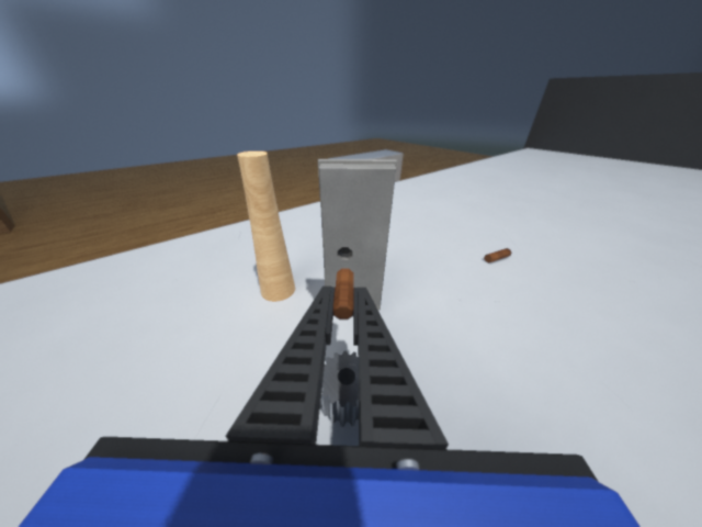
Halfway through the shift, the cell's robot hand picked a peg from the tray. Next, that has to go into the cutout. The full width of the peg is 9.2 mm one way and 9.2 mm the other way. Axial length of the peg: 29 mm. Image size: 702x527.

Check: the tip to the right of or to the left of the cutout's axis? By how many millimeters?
1 mm right

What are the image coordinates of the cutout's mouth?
(344, 253)

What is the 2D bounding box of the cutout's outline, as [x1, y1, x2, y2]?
[337, 247, 352, 259]

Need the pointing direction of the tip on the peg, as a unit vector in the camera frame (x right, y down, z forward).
[0.03, -0.55, 0.83]

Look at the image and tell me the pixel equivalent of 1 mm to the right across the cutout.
1.6

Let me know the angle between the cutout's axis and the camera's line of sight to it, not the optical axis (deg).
32

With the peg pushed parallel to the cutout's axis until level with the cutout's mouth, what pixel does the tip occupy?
(346, 253)

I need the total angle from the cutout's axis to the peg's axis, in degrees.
0
